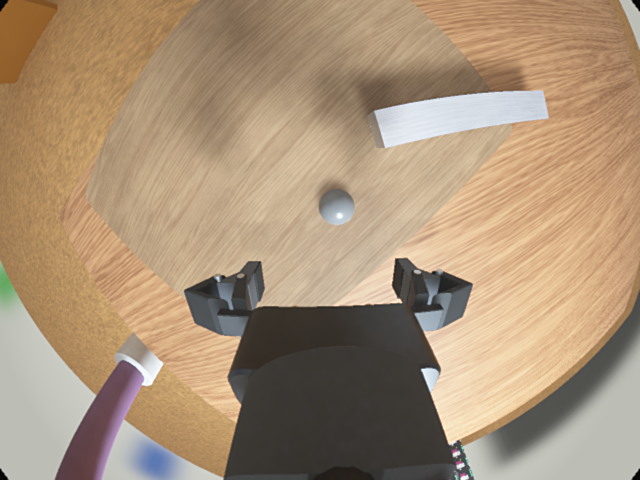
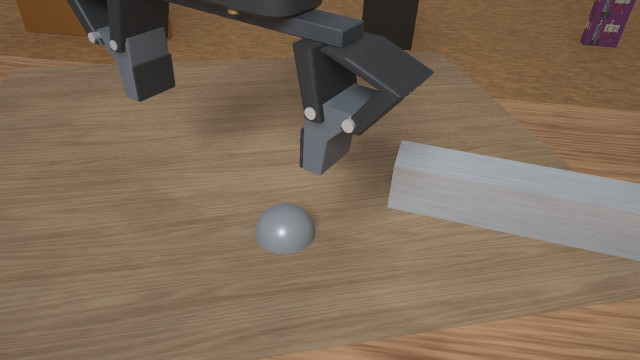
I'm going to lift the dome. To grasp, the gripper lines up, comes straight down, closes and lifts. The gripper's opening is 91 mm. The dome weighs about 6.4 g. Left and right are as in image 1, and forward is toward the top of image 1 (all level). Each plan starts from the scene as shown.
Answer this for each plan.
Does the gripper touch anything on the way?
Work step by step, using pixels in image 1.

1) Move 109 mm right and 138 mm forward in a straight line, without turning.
Path of the gripper's tip: [328, 274] to [488, 86]
Height above the table: 80 mm to 80 mm
Nothing is in the way.
Answer: No.

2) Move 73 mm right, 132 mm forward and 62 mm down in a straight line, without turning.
Path of the gripper's tip: [328, 274] to [412, 97]
Height above the table: 80 mm to 19 mm
After 132 mm, a finger hits the steel bar at [451, 116].
Answer: Yes.
